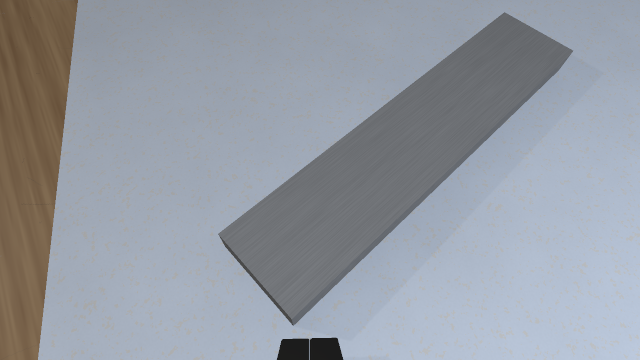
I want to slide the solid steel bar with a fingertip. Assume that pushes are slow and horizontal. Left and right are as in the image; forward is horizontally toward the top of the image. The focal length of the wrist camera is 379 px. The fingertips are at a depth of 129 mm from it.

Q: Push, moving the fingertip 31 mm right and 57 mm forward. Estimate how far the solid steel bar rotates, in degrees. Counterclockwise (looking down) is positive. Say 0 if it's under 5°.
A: -10

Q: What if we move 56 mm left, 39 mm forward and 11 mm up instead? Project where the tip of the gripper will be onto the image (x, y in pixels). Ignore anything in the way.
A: (157, 233)

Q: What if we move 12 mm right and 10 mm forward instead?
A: (344, 322)
